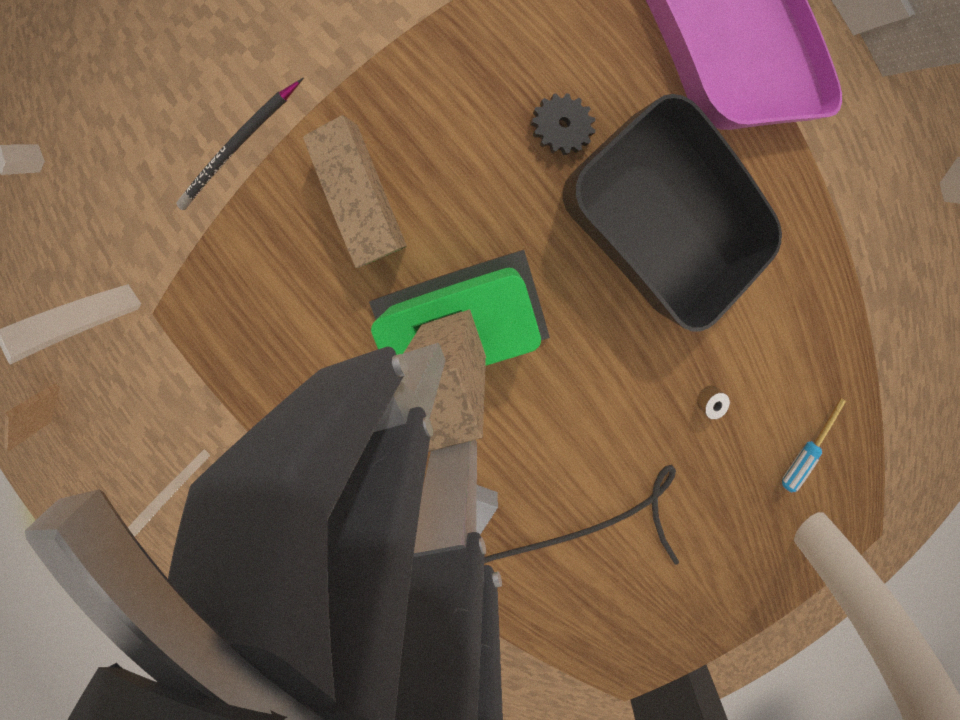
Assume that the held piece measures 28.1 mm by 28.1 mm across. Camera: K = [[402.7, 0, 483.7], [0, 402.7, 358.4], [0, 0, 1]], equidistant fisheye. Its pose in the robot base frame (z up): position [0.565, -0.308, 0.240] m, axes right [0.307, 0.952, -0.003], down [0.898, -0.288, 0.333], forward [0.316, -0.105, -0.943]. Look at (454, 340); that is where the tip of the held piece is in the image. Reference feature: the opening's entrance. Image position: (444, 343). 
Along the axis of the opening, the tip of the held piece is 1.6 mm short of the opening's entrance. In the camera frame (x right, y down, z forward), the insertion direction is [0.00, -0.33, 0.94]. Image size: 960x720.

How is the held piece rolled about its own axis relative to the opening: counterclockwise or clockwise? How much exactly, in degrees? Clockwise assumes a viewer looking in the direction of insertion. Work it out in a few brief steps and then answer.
Across its leading end, its midline runs from (431, 347) to (476, 333)
Matched to the opening, that would run from (431, 347) to (476, 333)
So it's rolled about 0°
Final answer: 0°
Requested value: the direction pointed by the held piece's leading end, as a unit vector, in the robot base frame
[0.01, 0.01, -1.00]
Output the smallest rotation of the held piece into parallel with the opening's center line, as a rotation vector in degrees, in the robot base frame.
[-1, 0, 0]
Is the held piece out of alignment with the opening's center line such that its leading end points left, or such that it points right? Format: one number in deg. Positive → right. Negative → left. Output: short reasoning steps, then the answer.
Leading end at (454, 340)
50 mm back along its center line: (444, 372)
If it were straight, that would be at (445, 372)
The difference has a component of 1.4 px left
At about 2.27 px/mm, that's 1.4 / 2.27 = 0.6 mm
Its rear end leans asin(0.6 / 50) = 1° that way, so its leading end points right
Final answer: 1
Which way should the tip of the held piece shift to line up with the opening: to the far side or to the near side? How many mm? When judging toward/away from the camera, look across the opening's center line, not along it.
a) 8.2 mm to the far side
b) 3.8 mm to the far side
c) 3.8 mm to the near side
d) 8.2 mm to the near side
b
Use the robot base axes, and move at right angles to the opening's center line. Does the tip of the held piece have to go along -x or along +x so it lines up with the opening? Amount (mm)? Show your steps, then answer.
Move right ≈ -4.6 mm, along [0.57, 0.82, 0.00]
Move to the far side ≈ 3.8 mm, along [0.82, -0.57, 0.00]
x: -4.6 × 0.57 + 3.8 × 0.82 = 0.5 mm
Final answer: 0.5 mm +x
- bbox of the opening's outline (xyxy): [412, 311, 476, 372]
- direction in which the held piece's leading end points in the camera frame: [0.02, -0.33, 0.94]
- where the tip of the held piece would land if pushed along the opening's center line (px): (454, 339)
